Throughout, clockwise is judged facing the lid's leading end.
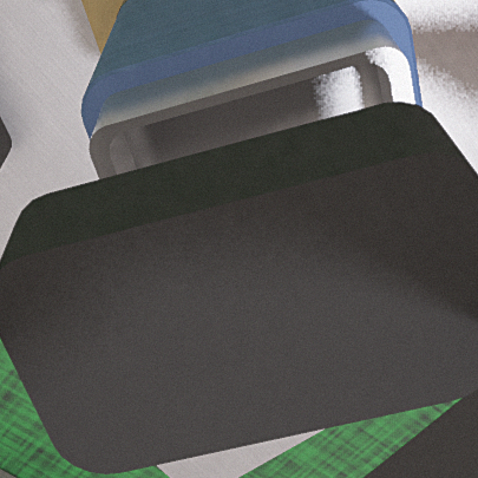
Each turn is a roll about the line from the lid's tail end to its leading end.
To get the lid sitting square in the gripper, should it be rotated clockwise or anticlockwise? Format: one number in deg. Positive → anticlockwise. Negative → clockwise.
14
